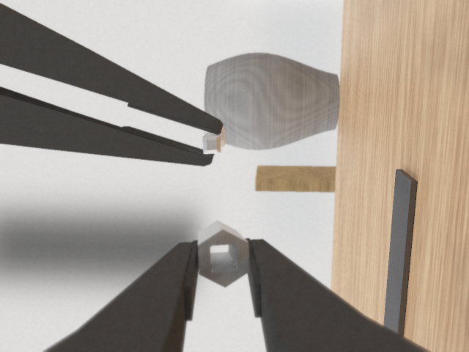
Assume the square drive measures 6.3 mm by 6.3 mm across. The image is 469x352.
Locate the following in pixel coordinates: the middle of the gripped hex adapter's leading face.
x=217, y=242

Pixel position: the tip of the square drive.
x=211, y=145

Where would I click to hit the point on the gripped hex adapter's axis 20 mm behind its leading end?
x=220, y=249

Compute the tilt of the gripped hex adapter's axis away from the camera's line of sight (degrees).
7 deg

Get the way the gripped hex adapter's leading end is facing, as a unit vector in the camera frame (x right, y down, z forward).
[-0.08, 0.03, 1.00]

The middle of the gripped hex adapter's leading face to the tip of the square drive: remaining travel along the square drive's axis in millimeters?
Unclear from nearly end-on: roughly 7 to 25 mm. A side view would settle it.

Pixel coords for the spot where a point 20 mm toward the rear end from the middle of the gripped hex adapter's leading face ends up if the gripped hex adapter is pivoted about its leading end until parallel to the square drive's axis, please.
x=217, y=260

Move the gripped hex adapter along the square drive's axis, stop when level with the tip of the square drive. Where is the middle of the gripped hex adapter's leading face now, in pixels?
x=218, y=232

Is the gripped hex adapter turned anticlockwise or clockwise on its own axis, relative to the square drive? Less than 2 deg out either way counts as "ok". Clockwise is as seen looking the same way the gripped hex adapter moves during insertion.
ok

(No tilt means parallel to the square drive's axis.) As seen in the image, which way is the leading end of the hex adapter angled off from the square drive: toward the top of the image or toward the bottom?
bottom

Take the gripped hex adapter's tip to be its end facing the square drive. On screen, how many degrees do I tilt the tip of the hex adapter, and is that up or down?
9°, up

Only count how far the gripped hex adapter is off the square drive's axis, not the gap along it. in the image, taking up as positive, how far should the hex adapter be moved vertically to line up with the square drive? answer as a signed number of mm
+32.0 mm

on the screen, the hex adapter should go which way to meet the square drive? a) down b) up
b

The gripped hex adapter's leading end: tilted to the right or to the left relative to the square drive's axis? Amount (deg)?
left, 3 deg
